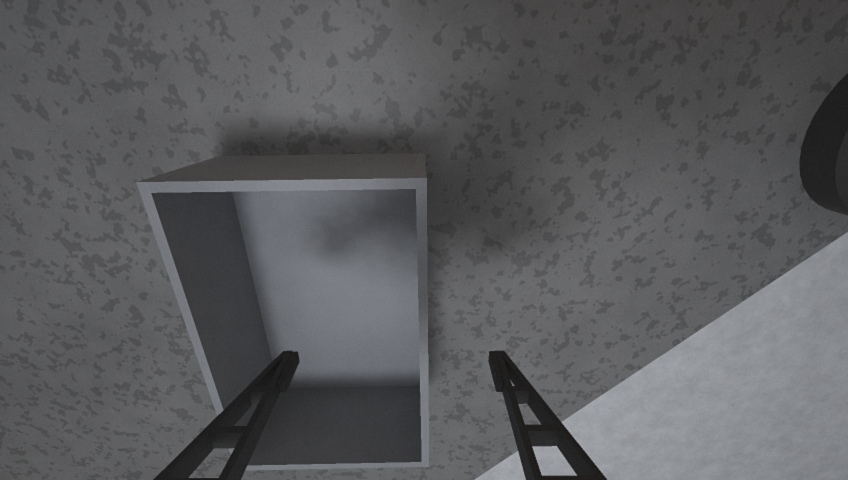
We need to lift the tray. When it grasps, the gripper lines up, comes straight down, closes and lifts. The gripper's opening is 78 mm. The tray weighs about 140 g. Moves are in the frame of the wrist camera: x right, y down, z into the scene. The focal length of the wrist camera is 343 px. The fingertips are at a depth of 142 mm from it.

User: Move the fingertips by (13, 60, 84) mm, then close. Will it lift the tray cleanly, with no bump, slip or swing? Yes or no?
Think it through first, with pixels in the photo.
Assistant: Open fingertips: (365, 404) and (484, 404)
Their height above the table: 14 mm
Way in: a finger hits the tray at (354, 466).
Answer: No

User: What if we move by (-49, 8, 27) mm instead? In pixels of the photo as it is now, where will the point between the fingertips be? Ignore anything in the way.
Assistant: (298, 352)

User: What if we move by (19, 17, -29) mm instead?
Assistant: (443, 438)
